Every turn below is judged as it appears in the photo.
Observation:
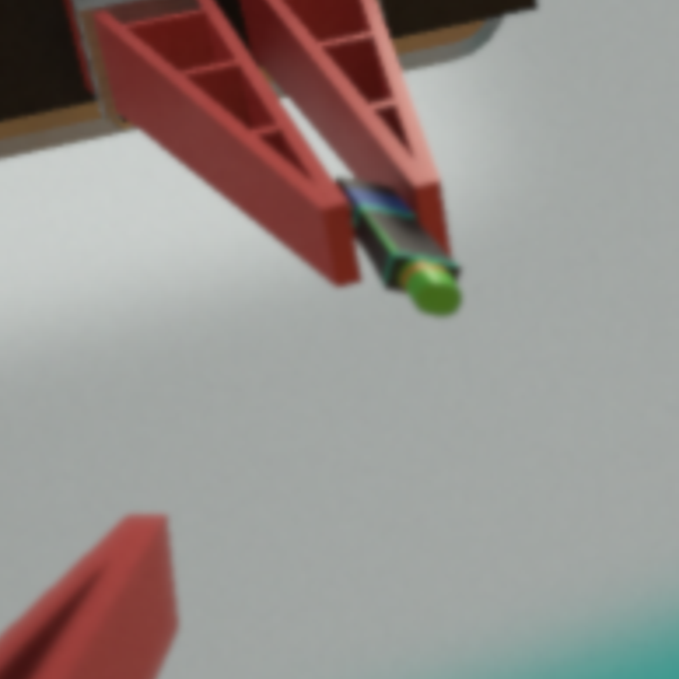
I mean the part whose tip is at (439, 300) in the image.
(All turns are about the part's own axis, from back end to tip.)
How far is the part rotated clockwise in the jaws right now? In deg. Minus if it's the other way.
26
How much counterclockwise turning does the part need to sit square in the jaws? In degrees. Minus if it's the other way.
26
